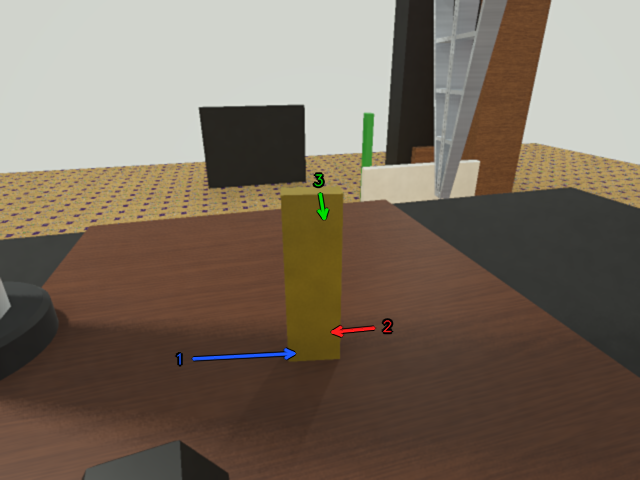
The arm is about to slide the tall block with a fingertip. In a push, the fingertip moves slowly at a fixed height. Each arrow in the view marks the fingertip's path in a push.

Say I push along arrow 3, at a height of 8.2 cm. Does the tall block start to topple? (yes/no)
yes
